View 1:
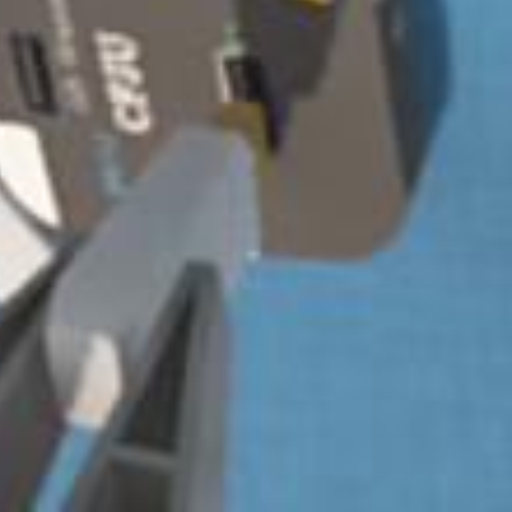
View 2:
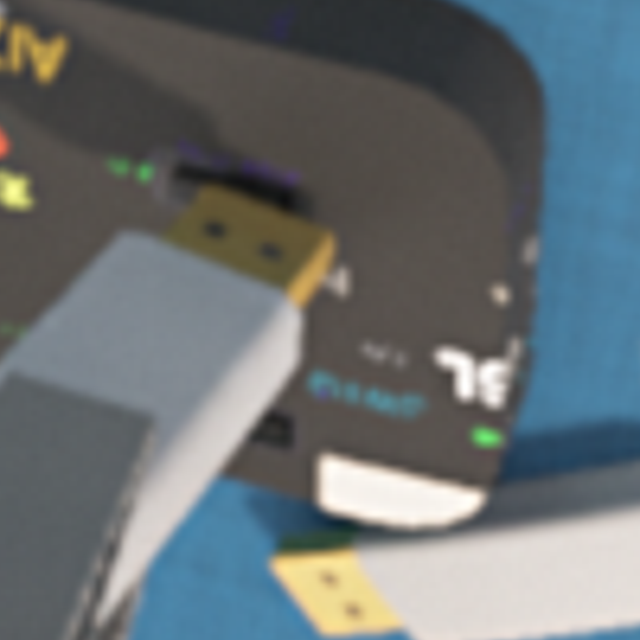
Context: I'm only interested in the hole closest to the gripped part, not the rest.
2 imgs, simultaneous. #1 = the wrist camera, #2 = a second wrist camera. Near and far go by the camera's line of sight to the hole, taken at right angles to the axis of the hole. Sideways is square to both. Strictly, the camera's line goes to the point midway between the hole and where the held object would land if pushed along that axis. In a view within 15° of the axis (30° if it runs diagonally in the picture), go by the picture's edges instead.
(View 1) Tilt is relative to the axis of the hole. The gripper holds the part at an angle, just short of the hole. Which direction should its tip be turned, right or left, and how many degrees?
Left, 3 degrees
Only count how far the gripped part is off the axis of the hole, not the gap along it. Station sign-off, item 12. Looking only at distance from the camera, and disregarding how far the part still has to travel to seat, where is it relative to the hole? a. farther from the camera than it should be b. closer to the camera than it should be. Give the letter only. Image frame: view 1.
a
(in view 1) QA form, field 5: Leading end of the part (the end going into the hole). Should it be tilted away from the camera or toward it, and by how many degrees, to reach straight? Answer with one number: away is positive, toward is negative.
-5°
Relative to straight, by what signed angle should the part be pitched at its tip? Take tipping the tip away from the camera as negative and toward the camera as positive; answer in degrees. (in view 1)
+5°
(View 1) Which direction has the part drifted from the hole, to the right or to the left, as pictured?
It has drifted to the right.
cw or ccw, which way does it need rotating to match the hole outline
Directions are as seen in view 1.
ccw
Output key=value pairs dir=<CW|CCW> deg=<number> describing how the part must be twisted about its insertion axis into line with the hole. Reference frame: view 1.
dir=CCW deg=4
